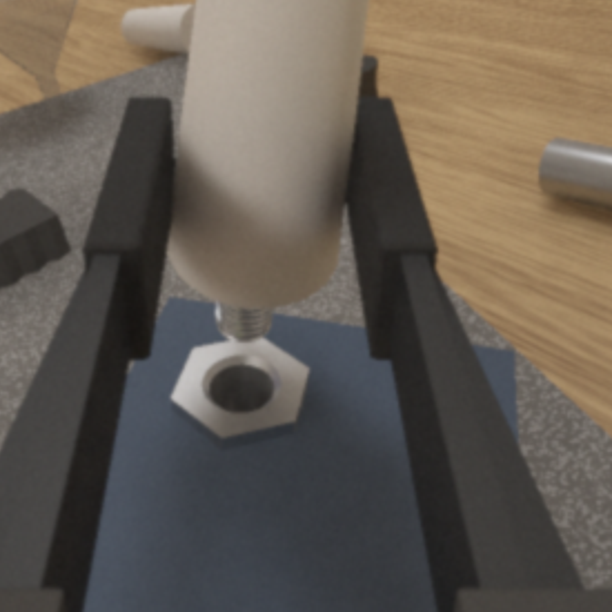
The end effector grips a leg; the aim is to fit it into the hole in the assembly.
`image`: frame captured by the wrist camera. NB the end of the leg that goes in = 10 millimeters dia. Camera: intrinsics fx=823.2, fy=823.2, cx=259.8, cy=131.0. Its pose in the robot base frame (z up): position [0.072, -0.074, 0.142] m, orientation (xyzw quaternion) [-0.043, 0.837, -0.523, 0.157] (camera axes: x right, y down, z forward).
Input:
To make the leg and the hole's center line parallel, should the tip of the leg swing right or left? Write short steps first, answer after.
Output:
Tip at [243, 322]
50 mm back along its center line: [272, 86]
If it were straight, that would be at [239, 59]
The difference has a component of 30.9 px right
At about 6.92 px/mm, that's 30.9 / 6.92 = 4.5 mm
Its tail end leans asin(4.5 / 50) = 5° that way, so its tip points left
Final answer: Right
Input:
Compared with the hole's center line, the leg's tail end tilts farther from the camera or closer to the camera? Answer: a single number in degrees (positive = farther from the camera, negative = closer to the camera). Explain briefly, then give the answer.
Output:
Tip at [243, 322]
50 mm back along its center line: [272, 86]
If it were straight, that would be at [239, 59]
The difference has a component of 22.1 px closer to the camera
At about 2.77 px/mm, that's 22.1 / 2.77 = 8.0 mm
Its tail end leans asin(8.0 / 50) = 9° that way, so its tip points farther from the camera
Final answer: -9
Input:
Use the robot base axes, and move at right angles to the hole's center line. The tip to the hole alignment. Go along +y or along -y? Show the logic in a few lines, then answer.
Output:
Move right ≈ -0.4 mm, along [-0.94, -0.26, -0.22]
Move farther from the camera ≈ -7.7 mm, along [0.26, -0.96, 0.06]
y: -0.4 × -0.26 + -7.7 × -0.96 = 7.5 mm
Final answer: +y
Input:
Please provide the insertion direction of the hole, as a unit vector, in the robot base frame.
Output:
[0.22, 0.00, -0.97]
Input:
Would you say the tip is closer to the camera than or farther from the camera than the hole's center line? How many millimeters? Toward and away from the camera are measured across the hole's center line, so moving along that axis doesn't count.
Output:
Farther, 7.7 mm
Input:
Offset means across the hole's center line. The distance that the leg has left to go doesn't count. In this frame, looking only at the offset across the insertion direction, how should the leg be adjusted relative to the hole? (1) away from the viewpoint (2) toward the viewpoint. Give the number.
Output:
2
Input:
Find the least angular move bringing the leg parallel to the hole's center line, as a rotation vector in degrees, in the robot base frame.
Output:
[7, 7, 2]
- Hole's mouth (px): [241, 382]
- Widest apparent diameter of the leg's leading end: 54 px
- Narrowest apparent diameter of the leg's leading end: 42 px
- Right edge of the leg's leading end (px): [270, 323]
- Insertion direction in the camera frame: [0.00, 0.89, 0.46]
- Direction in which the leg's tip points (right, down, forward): [-0.09, 0.80, 0.59]
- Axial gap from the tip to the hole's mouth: 6.8 mm
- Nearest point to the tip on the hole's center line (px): [241, 352]
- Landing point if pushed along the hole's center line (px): [243, 351]
